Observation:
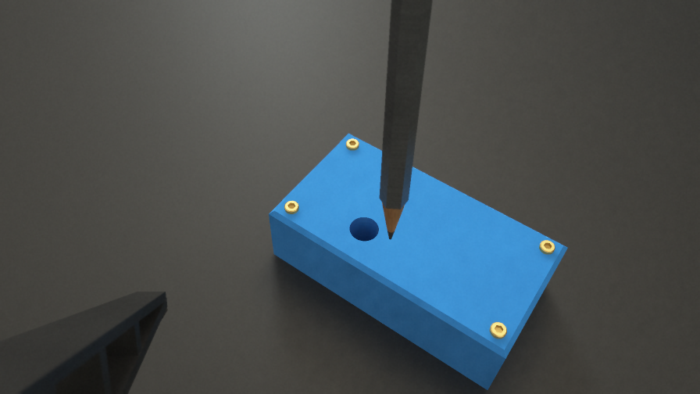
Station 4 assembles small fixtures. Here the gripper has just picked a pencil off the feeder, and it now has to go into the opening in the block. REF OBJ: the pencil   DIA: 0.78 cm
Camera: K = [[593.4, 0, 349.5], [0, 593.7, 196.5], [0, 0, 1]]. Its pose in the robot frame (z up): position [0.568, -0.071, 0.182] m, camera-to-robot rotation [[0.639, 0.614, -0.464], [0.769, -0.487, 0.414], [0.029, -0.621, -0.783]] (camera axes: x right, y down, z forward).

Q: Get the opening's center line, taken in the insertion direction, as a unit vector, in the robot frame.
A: [0.00, 0.00, -1.00]

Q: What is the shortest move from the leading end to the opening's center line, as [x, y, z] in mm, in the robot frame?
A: [-14.1, 2.8, 0.0]

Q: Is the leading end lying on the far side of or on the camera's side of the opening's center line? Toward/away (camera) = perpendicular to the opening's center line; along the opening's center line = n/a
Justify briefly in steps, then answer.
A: Leading end at (390, 238), opening at (364, 228)
Gap along the axis ≈ 13.2 mm
Pushed straight in, it lands at (386, 262)
Its miss has a component of 30.9 px towards the camera
Scale that way ≈ 2.63 px/mm
Offset = 30.9 / 2.63 = 11.7 mm
Final answer: camera's side

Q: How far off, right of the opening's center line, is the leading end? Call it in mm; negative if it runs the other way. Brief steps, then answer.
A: Leading end at (390, 238), opening at (364, 228)
Gap along the axis ≈ 13.2 mm
Pushed straight in, it lands at (386, 262)
Its miss has a component of 26.2 px right
Scale that way ≈ 3.16 px/mm
Offset = 26.2 / 3.16 = 8.3 mm
Final answer: 8.3

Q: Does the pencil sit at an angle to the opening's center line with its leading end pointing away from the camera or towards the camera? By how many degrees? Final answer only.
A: 1° towards

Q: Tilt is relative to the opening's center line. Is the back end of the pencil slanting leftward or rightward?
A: It slants leftward.

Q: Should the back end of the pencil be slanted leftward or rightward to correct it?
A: It should be slanted rightward.
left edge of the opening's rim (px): (349, 227)
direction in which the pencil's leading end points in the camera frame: [0.00, 0.64, 0.77]
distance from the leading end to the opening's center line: 14.4 mm
